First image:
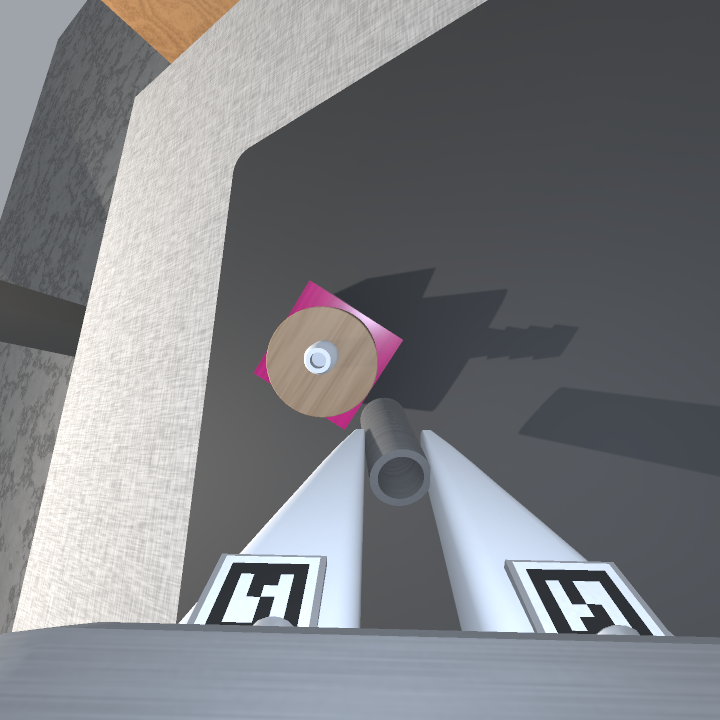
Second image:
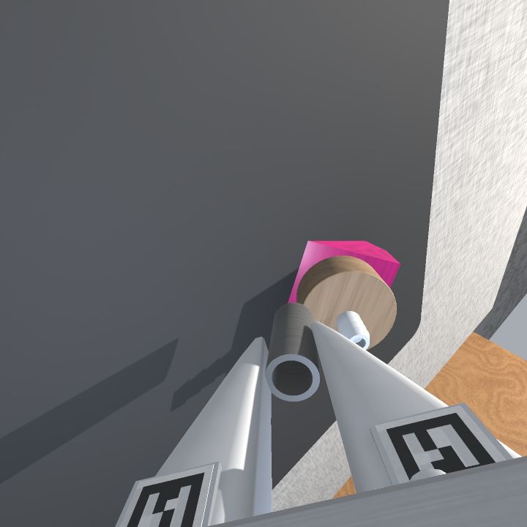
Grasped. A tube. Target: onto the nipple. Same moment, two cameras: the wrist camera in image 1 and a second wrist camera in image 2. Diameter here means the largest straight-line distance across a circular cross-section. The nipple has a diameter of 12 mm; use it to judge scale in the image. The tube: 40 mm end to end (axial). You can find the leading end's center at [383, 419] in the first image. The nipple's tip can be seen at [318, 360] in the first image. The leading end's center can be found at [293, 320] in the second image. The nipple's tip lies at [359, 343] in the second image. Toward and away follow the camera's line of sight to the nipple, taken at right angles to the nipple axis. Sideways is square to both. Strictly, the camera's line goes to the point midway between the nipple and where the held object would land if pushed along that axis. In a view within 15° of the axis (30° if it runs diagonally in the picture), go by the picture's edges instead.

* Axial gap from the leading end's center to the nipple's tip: 2.0 mm

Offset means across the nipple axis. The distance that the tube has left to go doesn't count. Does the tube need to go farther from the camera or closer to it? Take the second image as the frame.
Farther from the camera, by 22.4 mm.

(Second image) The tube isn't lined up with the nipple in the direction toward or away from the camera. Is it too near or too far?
Too near

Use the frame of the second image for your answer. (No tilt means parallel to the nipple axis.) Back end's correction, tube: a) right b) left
a

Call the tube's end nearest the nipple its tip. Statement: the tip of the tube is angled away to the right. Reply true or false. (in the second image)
true
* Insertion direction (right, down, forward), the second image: [-0.02, -0.36, 0.93]
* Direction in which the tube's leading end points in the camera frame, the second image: [0.10, -0.28, 0.96]
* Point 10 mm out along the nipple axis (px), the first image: [314, 364]
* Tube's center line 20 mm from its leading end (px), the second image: [293, 345]
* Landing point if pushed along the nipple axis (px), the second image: [293, 318]
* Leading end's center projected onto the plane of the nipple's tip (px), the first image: [383, 417]

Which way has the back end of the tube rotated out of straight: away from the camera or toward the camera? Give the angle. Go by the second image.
Toward the camera, 7.0°

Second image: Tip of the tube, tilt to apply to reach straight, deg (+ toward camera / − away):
7.0°
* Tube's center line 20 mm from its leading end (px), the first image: [390, 444]
